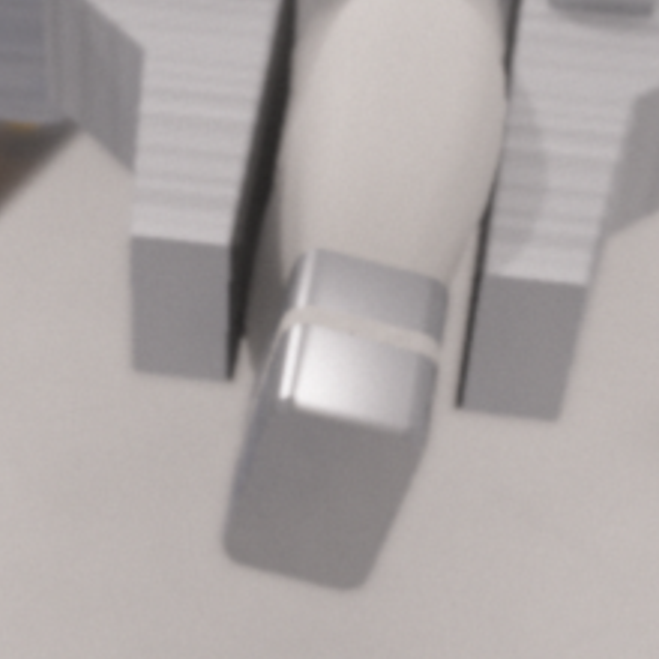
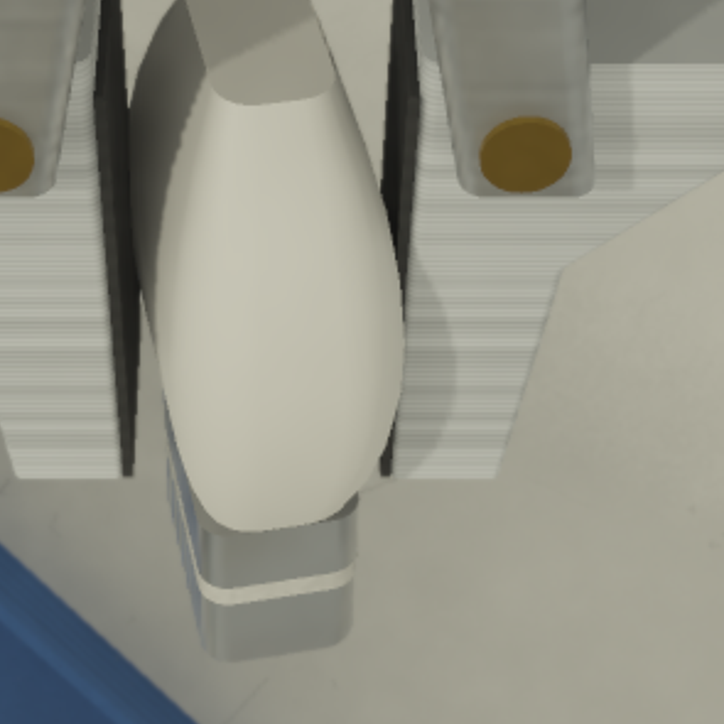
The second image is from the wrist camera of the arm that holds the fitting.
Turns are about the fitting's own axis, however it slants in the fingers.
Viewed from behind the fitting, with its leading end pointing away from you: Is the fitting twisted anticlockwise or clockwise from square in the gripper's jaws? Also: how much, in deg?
anticlockwise, 11°

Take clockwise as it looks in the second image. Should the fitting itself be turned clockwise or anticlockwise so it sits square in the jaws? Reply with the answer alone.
clockwise

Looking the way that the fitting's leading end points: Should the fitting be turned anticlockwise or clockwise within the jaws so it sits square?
clockwise
